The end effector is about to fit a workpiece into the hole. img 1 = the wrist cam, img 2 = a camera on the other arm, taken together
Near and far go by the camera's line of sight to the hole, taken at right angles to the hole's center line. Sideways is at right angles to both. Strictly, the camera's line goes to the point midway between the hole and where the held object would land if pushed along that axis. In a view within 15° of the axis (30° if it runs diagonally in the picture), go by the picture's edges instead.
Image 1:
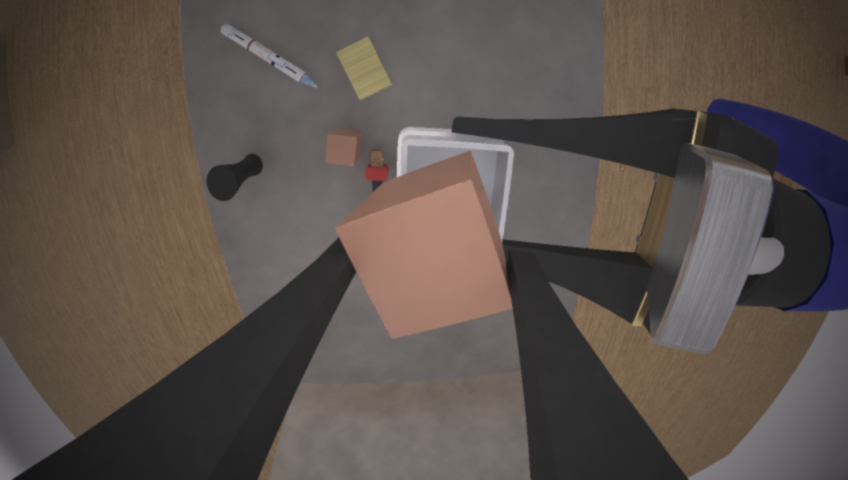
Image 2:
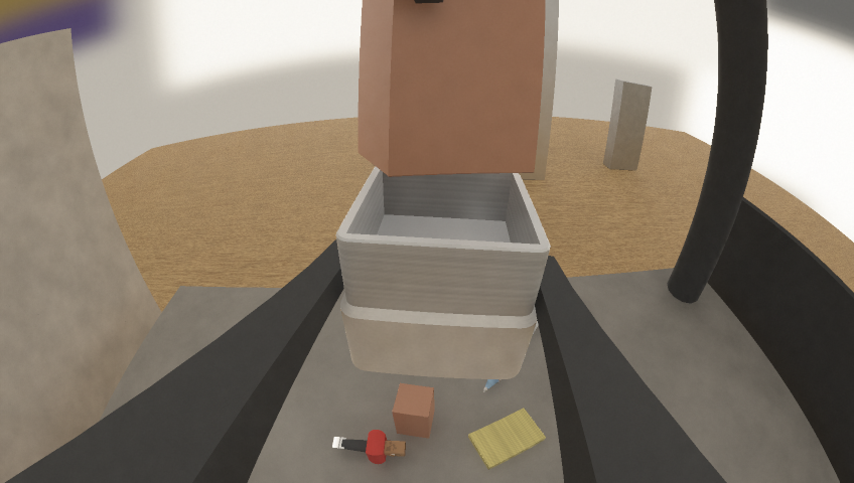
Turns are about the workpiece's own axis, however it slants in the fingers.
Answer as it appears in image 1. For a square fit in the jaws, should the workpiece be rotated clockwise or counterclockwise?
Clockwise
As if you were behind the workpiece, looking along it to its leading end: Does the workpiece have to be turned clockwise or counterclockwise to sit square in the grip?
Clockwise
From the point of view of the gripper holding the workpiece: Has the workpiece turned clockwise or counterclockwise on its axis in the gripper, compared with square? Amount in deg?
Counterclockwise, 25°
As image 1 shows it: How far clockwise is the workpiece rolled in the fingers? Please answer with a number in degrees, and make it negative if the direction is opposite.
-25
